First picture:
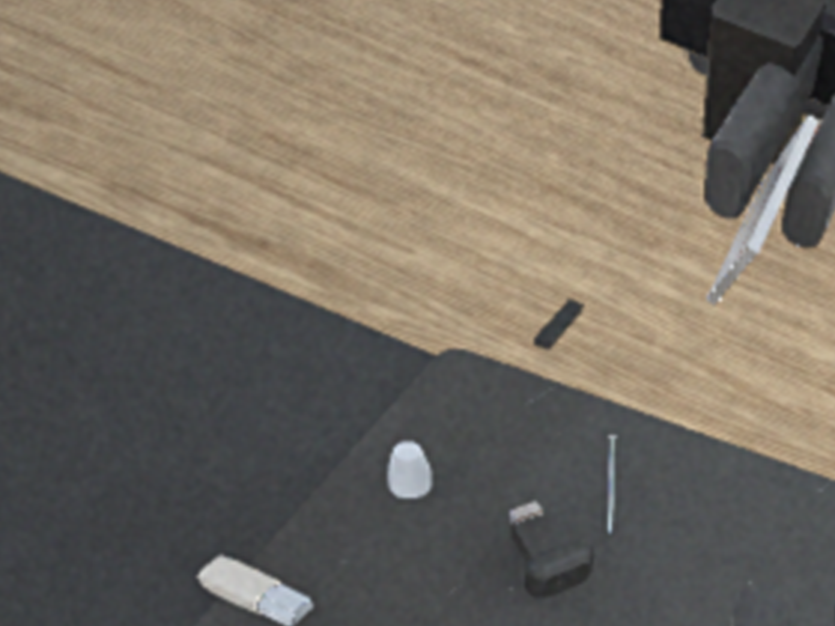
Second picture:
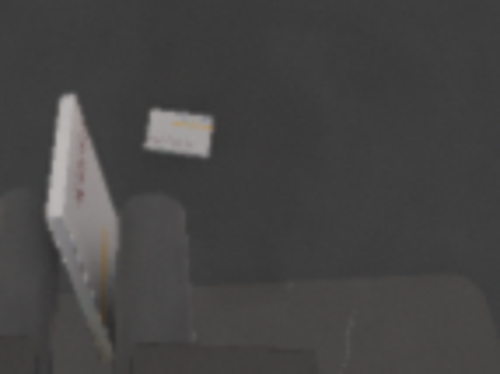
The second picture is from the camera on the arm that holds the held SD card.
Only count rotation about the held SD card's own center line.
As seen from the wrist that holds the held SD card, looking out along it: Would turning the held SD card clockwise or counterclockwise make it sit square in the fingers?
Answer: Clockwise
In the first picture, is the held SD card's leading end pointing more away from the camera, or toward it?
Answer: Toward
